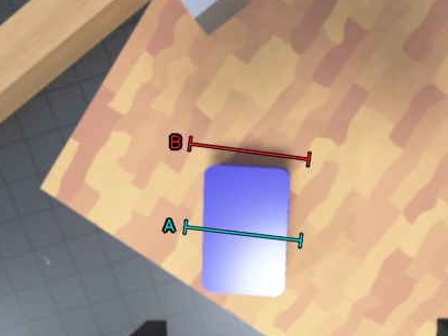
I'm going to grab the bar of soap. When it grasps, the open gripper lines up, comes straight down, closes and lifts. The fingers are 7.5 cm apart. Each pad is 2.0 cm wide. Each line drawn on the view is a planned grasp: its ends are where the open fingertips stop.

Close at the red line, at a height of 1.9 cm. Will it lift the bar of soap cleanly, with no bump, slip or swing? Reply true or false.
false
